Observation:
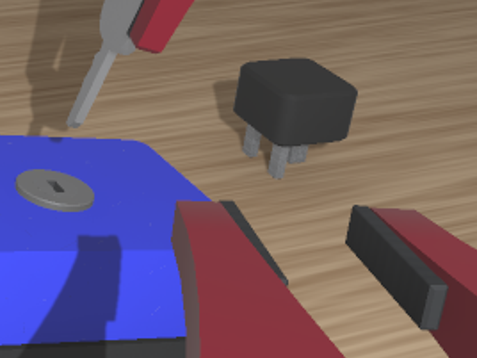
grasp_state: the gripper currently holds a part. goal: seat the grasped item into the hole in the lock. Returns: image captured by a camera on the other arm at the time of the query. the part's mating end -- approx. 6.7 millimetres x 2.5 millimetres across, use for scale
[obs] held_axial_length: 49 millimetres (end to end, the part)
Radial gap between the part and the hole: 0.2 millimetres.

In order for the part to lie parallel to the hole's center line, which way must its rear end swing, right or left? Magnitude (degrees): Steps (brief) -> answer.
Tip at (71, 125)
30 mm back along its center line: (118, 28)
If it were straight, that would be at (98, 19)
The difference has a component of 21.7 px right
At about 3.92 px/mm, that's 21.7 / 3.92 = 5.5 mm
Its rear end leans asin(5.5 / 30) = 11° that way, so its tip points left
=> Left, 11°
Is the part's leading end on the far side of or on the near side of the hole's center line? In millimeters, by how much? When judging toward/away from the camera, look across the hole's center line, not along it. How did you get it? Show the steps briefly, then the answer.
Tip at (71, 125), hole at (55, 186)
Gap along the axis ≈ 18.5 mm
Pushed straight in, it lands at (55, 186)
Its miss has a component of 0.1 px to the near side
Scale that way ≈ 1.43 px/mm
Offset = 0.1 / 1.43 = 0.1 mm
=> Near side, 0.1 mm
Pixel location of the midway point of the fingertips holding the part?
(124, 16)
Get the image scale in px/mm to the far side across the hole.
1.4
